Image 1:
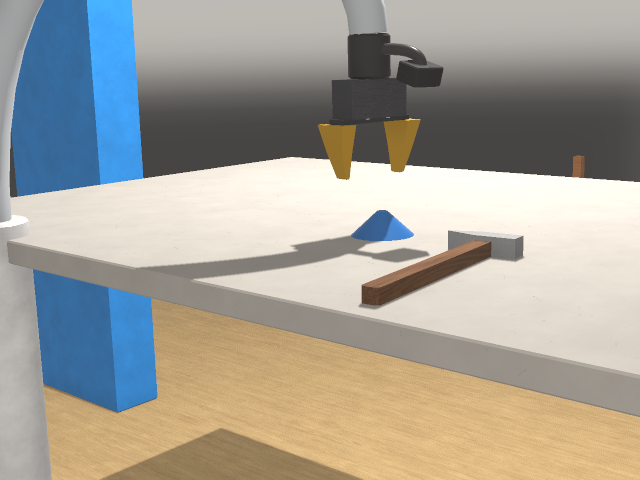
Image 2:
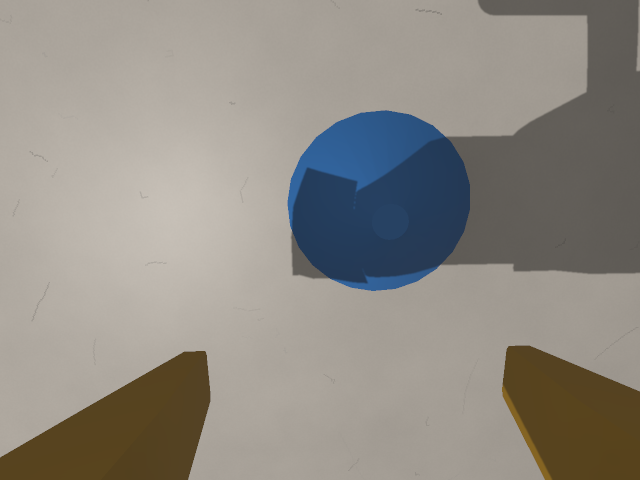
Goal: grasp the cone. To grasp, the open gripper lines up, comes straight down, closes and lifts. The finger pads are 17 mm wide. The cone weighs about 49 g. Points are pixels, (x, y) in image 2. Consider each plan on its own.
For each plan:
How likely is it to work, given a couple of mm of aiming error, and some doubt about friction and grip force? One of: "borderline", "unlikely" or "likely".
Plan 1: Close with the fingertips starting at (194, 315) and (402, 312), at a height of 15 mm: unlikely
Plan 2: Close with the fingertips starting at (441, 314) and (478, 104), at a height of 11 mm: unlikely
